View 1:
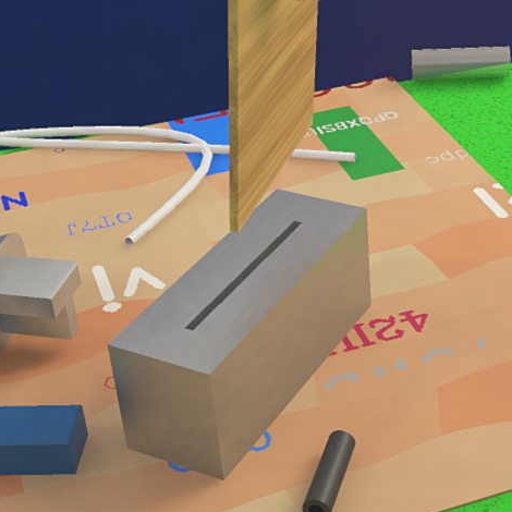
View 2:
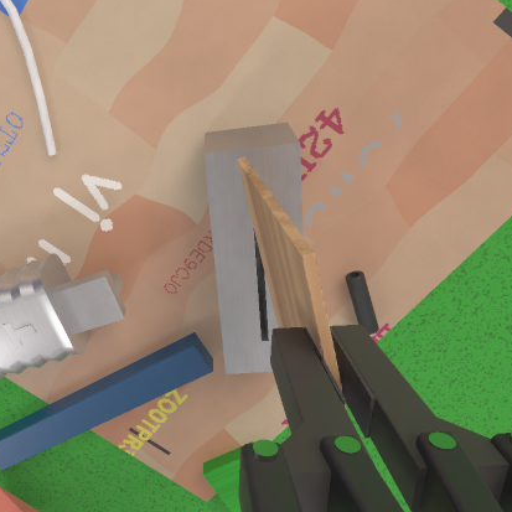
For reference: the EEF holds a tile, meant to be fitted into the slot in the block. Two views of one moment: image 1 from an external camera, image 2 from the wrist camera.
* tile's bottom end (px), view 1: (273, 174)
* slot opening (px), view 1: (246, 272)
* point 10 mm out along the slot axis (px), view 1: (244, 245)
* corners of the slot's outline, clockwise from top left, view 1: (184, 328), (294, 220), (302, 222), (192, 330)
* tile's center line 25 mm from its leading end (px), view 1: (275, 107)
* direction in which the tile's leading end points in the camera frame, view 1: [-0.05, 0.78, 0.62]
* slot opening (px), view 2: (260, 270)
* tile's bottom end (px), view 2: (262, 245)
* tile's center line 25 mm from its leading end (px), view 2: (278, 274)
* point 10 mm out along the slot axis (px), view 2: (262, 280)
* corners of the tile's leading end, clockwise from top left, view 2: (236, 159), (244, 156), (284, 321), (277, 323)
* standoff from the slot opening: 24.8 mm
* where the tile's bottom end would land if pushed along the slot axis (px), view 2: (257, 222)
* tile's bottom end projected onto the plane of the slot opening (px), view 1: (279, 240)
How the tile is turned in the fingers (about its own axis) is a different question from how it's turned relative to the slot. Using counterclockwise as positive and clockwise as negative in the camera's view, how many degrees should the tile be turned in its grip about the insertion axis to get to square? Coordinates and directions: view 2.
-15°
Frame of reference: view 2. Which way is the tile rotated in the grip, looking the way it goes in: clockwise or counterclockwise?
counterclockwise
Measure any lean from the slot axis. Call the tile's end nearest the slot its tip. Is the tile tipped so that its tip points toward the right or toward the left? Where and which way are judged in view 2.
Its tip points toward the left.
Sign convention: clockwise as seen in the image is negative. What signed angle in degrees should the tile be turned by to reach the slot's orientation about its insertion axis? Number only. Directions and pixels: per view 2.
-9
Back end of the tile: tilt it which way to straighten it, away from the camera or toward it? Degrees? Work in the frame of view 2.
Toward the camera, 2°
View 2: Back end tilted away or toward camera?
away
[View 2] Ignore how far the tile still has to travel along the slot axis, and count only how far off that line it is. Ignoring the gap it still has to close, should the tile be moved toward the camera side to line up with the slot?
No
